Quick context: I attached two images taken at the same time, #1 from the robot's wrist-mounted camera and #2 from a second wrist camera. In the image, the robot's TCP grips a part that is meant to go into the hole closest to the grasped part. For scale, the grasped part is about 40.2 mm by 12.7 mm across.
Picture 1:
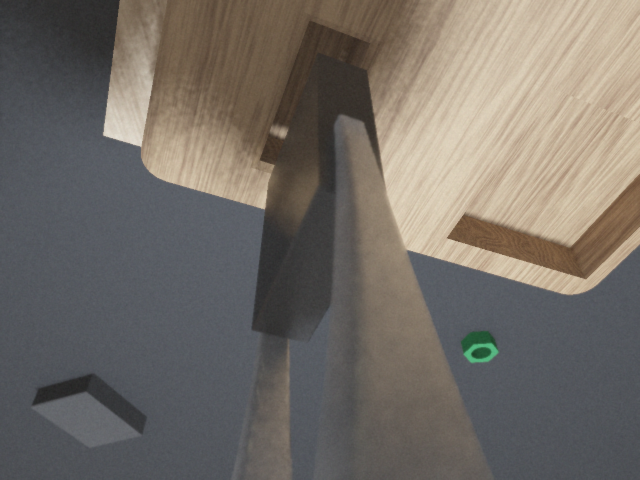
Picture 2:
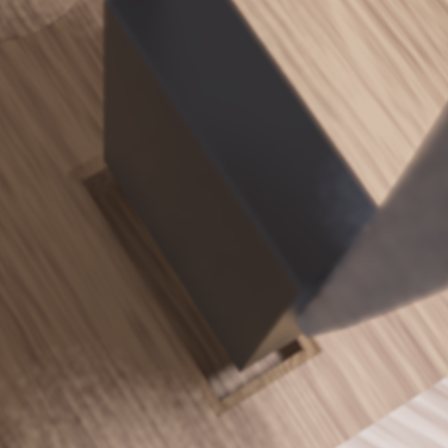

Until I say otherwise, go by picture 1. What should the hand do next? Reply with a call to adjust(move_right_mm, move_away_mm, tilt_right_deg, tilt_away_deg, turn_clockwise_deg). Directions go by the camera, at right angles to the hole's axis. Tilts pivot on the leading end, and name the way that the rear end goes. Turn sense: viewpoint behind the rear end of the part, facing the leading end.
adjust(-0.9, -0.9, 0, 0, 0)
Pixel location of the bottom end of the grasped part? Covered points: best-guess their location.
(313, 129)
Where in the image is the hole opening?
(310, 110)
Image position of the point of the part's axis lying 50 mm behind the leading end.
(312, 262)
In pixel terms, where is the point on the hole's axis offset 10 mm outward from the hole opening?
(310, 128)
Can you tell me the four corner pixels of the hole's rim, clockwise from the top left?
(309, 23), (371, 46), (311, 180), (258, 164)
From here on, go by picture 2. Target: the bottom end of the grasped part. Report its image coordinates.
(203, 245)
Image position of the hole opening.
(190, 260)
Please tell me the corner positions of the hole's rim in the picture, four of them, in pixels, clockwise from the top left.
(80, 177), (163, 130), (306, 347), (220, 400)
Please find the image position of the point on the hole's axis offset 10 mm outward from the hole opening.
(195, 243)
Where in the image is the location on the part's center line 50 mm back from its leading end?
(242, 124)
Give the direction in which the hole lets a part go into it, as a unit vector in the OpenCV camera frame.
[-0.02, 0.30, 0.95]
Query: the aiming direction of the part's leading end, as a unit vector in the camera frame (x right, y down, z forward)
[-0.02, 0.30, 0.96]
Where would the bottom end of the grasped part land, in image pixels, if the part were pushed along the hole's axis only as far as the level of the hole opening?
(198, 259)
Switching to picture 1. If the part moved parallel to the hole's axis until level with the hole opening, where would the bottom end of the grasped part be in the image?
(313, 113)
